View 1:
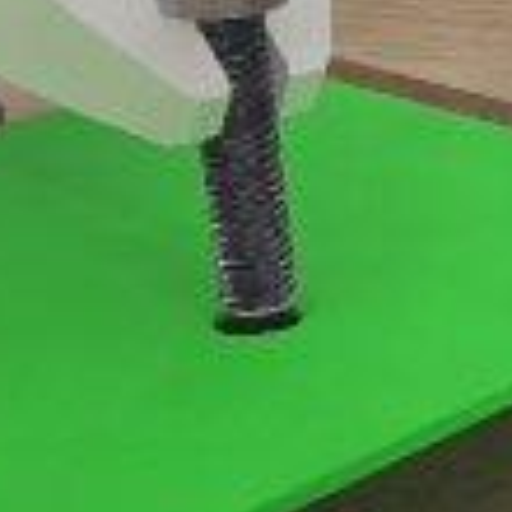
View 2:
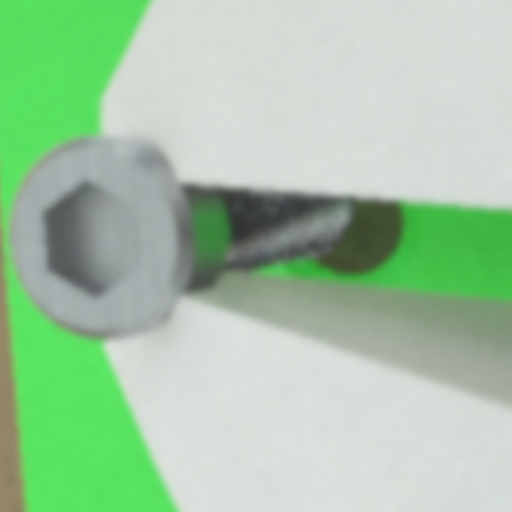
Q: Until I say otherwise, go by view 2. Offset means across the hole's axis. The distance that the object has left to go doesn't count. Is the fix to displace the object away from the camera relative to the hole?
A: No
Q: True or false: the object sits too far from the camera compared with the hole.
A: True
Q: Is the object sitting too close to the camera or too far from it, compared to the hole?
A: Too far
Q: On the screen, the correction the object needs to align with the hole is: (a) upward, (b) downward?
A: (b) downward
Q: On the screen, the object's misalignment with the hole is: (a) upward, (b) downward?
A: (a) upward
